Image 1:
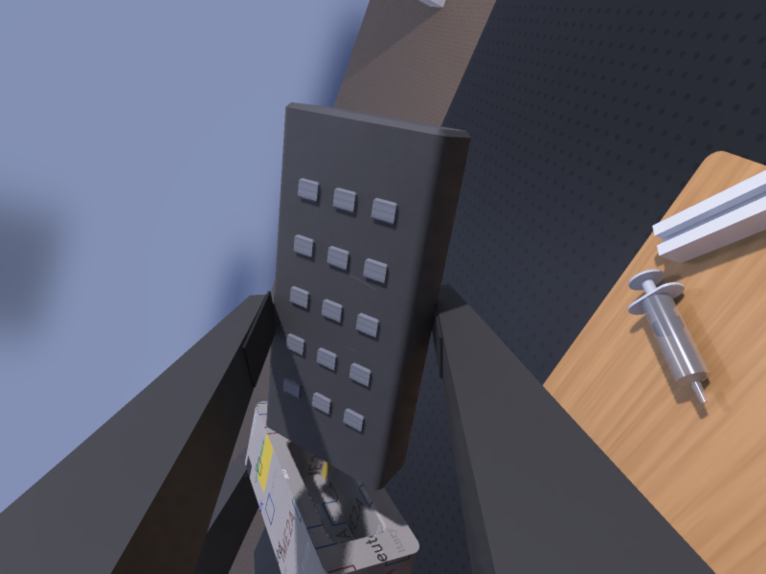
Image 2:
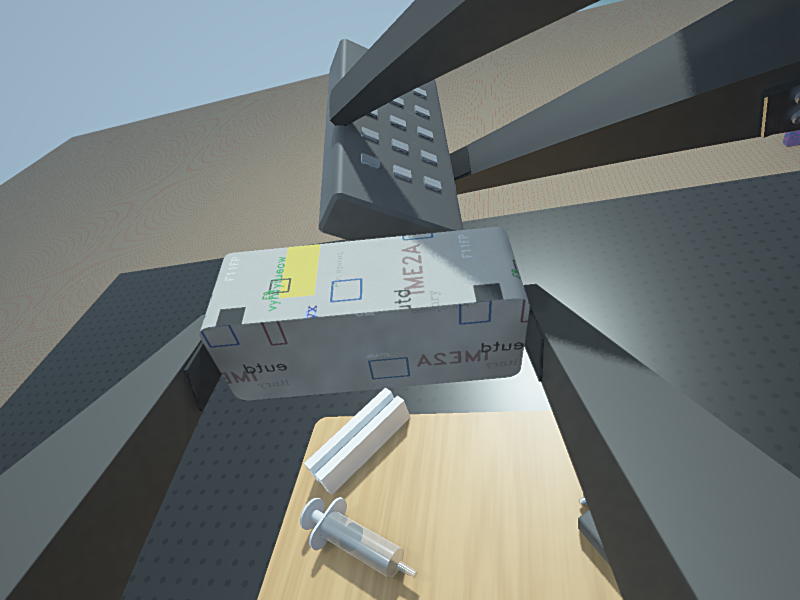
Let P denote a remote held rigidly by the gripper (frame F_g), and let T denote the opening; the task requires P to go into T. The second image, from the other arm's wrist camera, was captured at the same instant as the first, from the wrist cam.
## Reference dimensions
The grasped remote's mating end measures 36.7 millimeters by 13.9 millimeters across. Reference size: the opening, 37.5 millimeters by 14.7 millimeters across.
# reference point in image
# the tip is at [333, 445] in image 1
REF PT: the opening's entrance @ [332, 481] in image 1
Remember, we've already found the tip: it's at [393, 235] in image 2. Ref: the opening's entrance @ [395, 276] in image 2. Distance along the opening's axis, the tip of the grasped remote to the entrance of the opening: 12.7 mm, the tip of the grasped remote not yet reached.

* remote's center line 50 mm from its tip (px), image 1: [356, 264]
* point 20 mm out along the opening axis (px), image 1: [348, 420]
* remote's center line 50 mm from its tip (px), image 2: [386, 125]
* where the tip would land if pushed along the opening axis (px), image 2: [395, 268]
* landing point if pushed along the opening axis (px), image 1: [323, 483]
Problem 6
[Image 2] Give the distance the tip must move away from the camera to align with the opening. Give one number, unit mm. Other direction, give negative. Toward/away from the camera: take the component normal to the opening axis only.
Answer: 2.7
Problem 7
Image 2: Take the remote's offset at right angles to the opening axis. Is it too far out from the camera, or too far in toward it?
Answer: Too far in toward the camera, 2.7 mm.
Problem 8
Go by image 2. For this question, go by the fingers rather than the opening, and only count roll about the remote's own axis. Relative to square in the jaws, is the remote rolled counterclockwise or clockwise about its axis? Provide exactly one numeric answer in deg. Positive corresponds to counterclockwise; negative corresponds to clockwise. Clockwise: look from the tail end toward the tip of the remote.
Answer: -31
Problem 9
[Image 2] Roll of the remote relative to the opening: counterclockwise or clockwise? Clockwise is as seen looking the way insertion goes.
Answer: counterclockwise
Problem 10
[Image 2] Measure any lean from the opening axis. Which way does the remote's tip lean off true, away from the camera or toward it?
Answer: Away
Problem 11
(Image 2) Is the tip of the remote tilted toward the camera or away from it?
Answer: away
